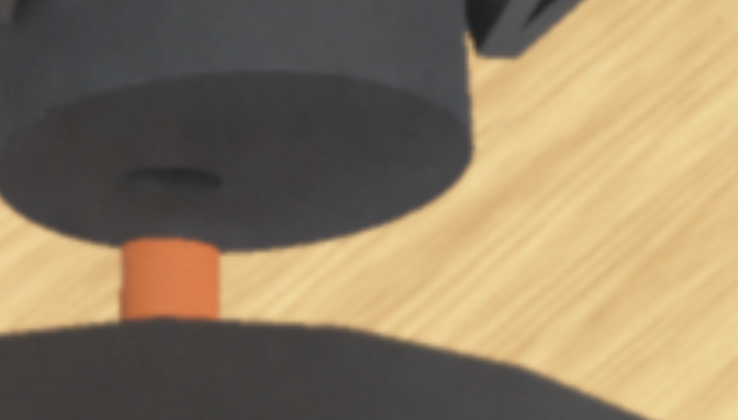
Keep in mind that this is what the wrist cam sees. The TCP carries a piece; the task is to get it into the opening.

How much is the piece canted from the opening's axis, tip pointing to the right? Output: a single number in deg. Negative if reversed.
2
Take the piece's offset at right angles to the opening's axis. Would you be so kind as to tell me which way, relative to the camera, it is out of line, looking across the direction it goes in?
Away from the camera
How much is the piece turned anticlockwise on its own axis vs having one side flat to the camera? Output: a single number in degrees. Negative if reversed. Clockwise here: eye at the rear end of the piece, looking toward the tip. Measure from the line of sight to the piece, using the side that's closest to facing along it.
-14
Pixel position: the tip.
(170,251)
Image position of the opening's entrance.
(170,181)
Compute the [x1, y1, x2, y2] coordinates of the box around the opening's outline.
[118, 167, 223, 194]
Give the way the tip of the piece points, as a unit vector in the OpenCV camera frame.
[0.03, -0.97, 0.24]
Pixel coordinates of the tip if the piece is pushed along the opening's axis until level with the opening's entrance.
(168,203)
